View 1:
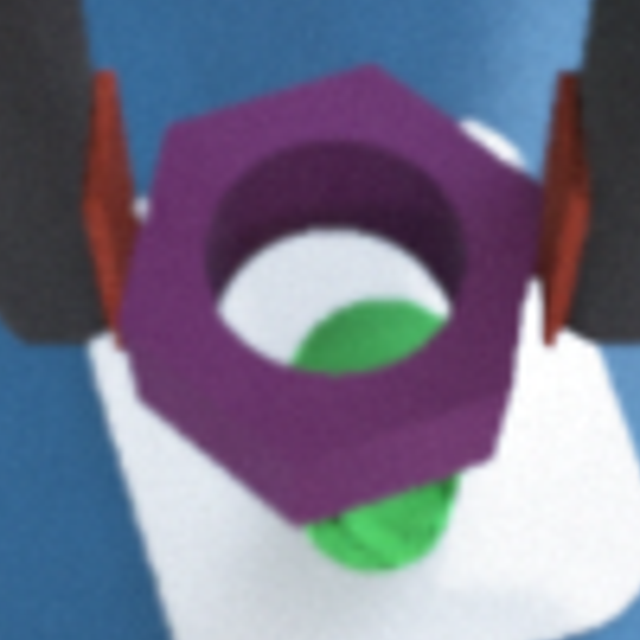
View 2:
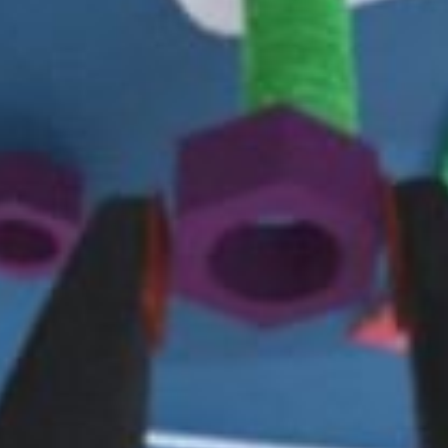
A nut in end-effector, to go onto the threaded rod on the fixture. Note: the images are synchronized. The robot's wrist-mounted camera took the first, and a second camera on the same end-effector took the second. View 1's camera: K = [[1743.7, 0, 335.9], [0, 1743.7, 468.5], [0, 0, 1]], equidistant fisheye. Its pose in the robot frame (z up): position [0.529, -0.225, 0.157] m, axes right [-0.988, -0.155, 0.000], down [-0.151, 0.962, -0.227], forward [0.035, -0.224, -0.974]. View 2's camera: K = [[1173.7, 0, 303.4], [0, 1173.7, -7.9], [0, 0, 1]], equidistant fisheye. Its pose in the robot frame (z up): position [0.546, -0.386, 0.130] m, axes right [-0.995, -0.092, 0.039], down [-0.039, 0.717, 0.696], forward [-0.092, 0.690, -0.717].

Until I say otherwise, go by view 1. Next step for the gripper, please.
Tilt the nut's tail end 6.5 deg closer to the camera, pivoting on its leading end. Shift the nut 4.0 mm right and 0.9 mm closer to the camera. Then push it straight on.
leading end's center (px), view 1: (333, 337)
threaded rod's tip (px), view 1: (385, 389)
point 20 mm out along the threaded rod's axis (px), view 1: (393, 306)
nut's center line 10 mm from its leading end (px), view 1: (335, 276)
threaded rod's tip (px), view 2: (301, 127)
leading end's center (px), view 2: (272, 182)
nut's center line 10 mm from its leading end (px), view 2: (274, 240)
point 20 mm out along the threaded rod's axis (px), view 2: (307, 249)
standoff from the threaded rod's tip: 9.7 mm
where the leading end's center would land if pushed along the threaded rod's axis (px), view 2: (271, 124)
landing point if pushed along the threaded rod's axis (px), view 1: (333, 375)
